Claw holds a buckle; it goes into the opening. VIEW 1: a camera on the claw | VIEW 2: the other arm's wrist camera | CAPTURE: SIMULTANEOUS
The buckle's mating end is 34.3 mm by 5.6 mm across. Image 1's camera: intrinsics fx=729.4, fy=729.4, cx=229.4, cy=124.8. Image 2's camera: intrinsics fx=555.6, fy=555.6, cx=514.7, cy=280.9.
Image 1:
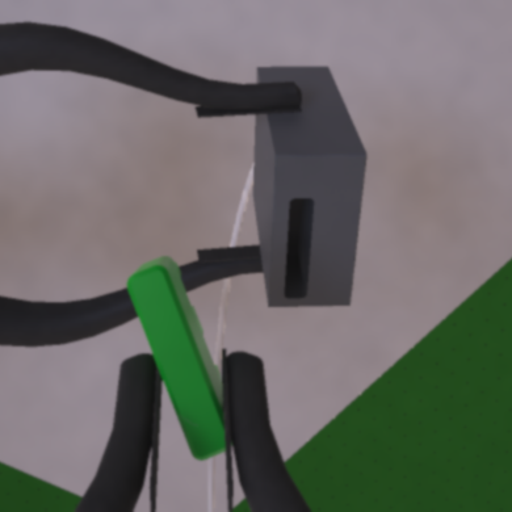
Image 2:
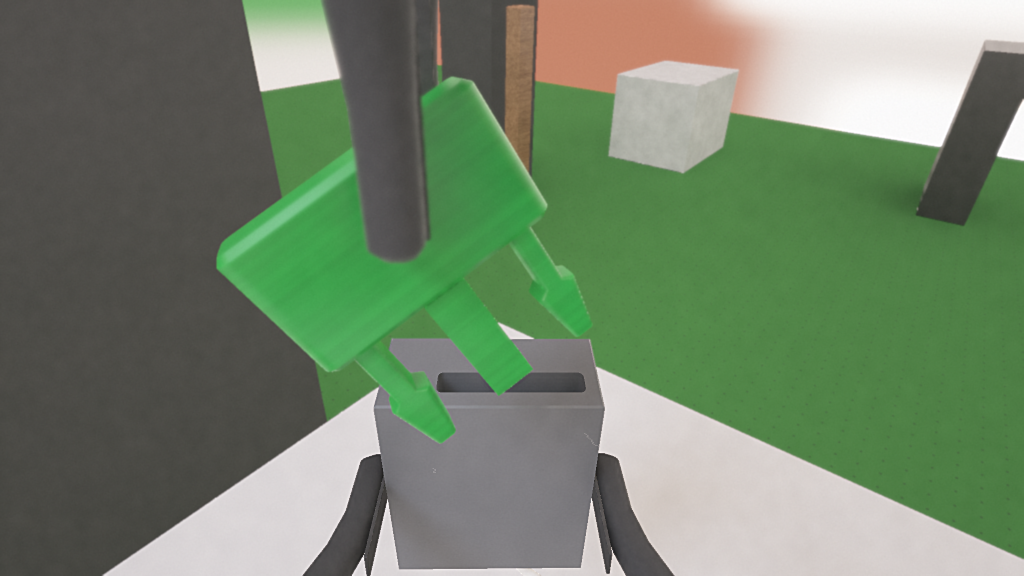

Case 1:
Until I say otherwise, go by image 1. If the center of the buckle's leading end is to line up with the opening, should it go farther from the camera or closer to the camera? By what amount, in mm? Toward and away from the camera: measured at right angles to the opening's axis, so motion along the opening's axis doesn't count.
Farther, 4.5 mm
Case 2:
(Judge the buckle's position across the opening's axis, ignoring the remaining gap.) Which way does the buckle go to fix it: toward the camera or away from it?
Away from the camera, 4.5 mm.
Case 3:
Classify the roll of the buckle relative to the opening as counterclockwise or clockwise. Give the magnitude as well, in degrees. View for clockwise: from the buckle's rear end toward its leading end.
Counterclockwise, 22°
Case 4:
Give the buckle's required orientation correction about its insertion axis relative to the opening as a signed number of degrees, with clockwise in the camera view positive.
22°
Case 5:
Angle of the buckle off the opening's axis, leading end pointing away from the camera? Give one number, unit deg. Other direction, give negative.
31
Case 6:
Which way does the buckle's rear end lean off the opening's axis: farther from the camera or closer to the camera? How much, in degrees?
Closer, 31°
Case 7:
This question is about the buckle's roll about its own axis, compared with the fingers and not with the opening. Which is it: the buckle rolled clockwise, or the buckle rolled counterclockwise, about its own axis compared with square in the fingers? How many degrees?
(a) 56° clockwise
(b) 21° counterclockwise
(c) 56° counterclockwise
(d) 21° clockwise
b
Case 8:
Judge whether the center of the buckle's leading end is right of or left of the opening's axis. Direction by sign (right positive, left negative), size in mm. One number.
-31.8
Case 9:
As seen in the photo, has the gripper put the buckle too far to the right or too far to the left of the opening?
It has put it too far to the left.
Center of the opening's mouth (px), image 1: (298, 250)
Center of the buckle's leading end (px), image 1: (188, 322)
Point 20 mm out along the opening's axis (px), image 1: (308, 294)
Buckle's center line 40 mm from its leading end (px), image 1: (180, 359)
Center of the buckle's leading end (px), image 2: (511, 375)
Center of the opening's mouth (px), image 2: (511, 382)
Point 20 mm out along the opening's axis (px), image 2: (512, 315)
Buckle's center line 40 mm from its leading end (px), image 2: (353, 178)
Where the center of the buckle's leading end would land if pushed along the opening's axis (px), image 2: (508, 497)
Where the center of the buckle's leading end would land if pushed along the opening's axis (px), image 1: (189, 248)
